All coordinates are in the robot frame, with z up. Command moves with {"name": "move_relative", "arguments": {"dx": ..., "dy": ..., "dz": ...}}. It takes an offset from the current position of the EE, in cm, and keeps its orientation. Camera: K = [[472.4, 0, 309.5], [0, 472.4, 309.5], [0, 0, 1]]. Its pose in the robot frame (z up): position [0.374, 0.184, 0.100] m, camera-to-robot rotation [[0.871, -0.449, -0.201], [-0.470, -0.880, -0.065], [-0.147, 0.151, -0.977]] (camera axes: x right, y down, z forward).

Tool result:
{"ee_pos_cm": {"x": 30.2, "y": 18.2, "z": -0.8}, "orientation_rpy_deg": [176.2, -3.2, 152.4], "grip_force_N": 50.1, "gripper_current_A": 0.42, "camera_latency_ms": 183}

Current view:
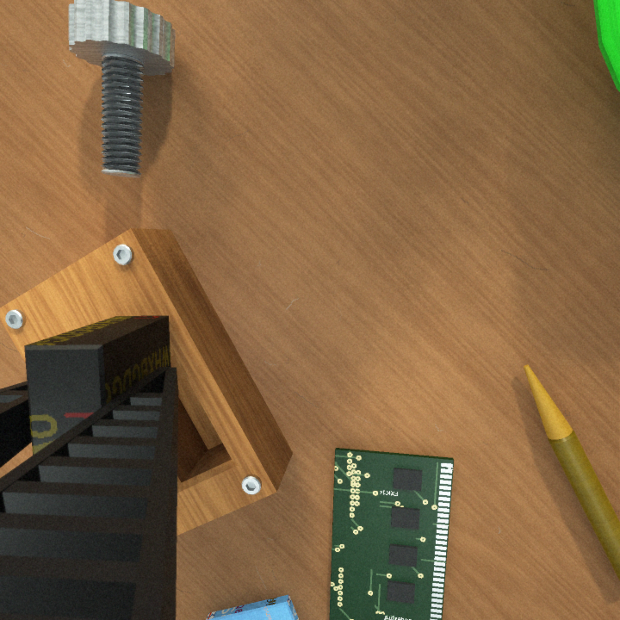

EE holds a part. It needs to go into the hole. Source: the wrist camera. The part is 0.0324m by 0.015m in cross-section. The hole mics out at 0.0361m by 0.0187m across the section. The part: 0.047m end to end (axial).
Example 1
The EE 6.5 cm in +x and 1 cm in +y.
{"name": "move_relative", "arguments": {"dx": 6.5, "dy": 1.0, "dz": 0.0}}
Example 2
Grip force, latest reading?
50.1 N
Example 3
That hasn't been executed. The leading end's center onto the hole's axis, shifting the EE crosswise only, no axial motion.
{"name": "move_relative", "arguments": {"dx": -0.1, "dy": -1.8, "dz": 0.0}}
